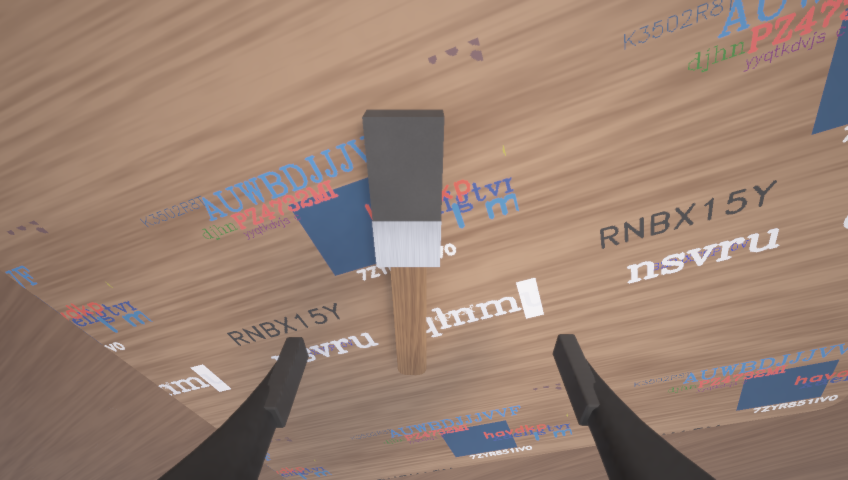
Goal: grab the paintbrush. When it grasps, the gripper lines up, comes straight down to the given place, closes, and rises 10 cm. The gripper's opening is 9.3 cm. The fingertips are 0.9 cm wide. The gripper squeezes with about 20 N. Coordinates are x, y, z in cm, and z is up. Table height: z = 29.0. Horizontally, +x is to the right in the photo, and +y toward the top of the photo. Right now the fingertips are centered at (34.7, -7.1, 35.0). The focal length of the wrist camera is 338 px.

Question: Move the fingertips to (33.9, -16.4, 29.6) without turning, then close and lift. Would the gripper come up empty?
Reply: Yes
